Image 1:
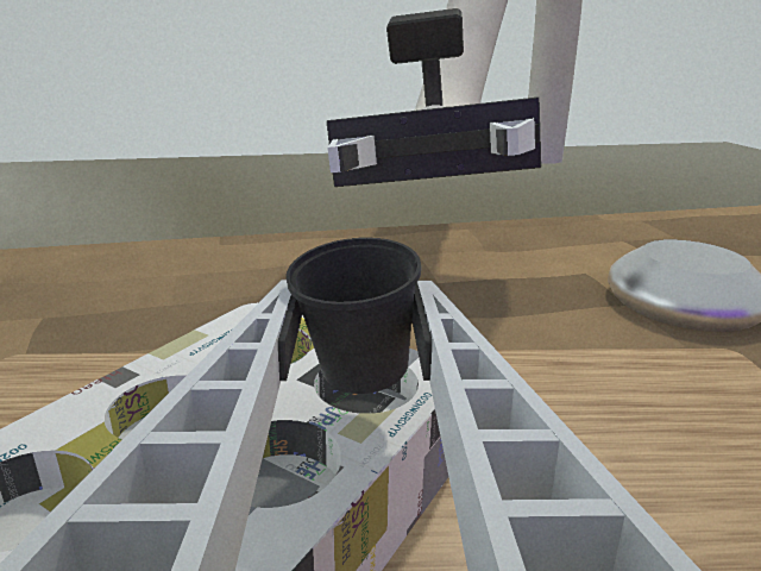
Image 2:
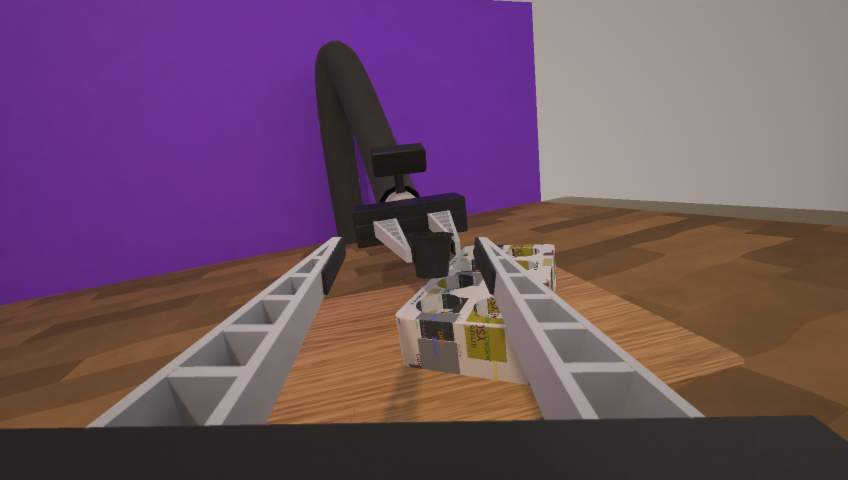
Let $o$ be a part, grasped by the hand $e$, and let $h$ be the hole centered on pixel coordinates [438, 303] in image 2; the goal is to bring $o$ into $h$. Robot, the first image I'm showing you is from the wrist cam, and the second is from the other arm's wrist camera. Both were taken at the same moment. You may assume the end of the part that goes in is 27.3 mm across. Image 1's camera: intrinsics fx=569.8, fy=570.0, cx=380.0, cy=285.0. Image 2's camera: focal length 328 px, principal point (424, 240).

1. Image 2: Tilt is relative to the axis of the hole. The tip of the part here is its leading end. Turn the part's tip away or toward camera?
away

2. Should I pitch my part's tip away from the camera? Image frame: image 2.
Yes.

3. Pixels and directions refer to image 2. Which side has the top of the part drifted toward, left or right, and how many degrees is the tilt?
Right, 4.8°

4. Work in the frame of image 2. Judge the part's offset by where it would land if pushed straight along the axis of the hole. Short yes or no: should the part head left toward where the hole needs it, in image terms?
No

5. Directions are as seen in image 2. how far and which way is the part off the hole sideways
2 mm left

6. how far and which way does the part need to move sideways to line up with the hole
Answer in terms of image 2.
2 mm right

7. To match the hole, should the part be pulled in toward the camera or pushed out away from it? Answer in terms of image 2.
Pulled in

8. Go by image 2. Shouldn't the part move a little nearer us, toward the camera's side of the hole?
Yes
